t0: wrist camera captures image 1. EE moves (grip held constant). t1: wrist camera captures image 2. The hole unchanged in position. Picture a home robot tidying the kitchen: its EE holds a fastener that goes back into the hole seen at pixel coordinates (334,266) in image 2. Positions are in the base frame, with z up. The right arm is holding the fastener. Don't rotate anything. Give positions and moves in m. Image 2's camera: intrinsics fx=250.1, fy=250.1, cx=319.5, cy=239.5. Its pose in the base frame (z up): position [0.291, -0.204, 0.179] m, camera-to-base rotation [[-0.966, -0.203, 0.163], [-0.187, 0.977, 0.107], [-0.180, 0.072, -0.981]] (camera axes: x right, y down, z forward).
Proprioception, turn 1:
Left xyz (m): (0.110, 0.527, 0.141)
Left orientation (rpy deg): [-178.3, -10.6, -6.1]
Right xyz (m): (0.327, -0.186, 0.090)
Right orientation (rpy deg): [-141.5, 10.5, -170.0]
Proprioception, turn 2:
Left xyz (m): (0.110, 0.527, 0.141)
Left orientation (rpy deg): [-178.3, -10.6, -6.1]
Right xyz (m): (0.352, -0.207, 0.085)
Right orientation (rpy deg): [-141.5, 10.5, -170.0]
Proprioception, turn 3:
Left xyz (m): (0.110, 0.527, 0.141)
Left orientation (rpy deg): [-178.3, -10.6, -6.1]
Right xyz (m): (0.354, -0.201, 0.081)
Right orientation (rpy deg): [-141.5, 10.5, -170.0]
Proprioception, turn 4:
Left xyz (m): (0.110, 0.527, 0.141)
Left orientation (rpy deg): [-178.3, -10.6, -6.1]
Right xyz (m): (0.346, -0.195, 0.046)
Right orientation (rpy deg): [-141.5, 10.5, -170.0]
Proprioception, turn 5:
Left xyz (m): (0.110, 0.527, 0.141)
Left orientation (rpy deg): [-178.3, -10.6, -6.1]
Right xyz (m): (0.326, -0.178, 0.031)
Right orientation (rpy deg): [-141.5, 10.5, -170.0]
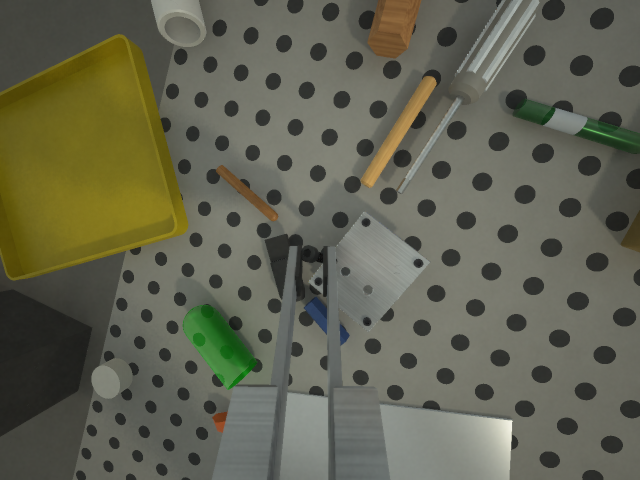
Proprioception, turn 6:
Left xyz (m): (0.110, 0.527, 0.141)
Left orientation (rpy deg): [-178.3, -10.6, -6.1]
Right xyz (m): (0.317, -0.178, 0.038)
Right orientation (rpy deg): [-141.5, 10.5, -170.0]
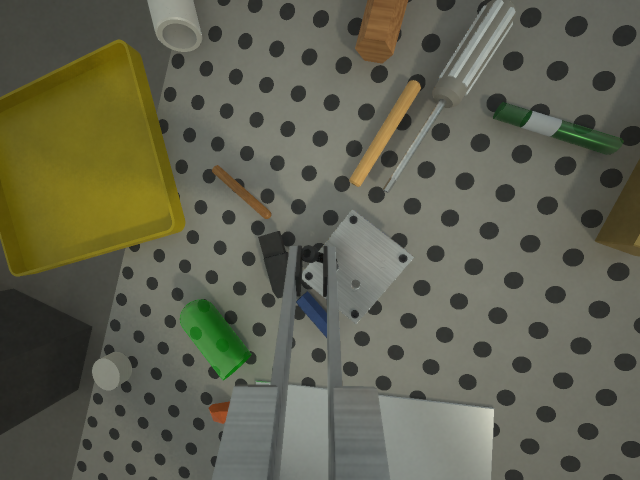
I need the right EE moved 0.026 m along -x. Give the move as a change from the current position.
(-0.026, 0.000, 0.000)
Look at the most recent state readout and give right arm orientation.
[-141.5, 10.5, -170.0]
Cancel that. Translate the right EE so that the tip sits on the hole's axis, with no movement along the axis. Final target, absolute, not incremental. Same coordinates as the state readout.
(0.317, -0.173, 0.038)
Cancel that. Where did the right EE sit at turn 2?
(0.352, -0.207, 0.085)
